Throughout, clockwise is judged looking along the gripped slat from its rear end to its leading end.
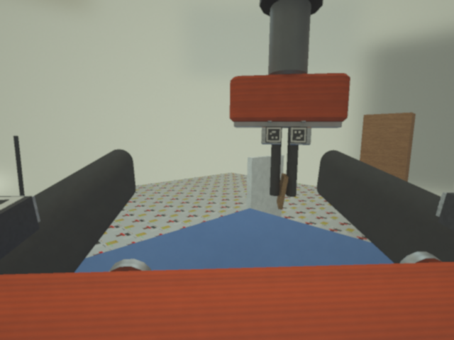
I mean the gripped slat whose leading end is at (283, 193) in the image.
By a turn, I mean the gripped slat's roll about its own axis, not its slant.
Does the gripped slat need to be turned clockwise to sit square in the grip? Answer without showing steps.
yes
